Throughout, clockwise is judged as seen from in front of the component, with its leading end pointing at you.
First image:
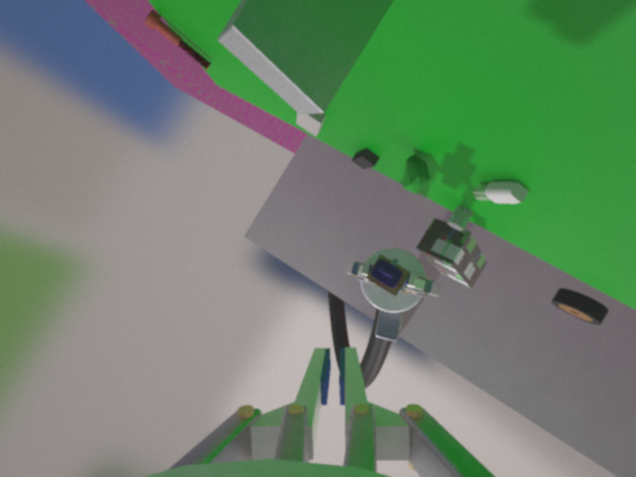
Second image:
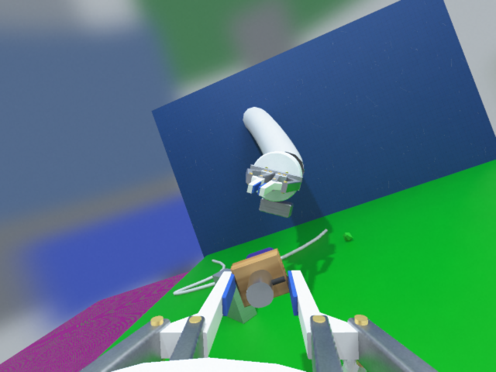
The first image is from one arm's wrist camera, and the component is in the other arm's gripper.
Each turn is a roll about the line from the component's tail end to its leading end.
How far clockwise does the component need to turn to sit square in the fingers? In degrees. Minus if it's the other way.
-18
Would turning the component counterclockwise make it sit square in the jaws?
Yes
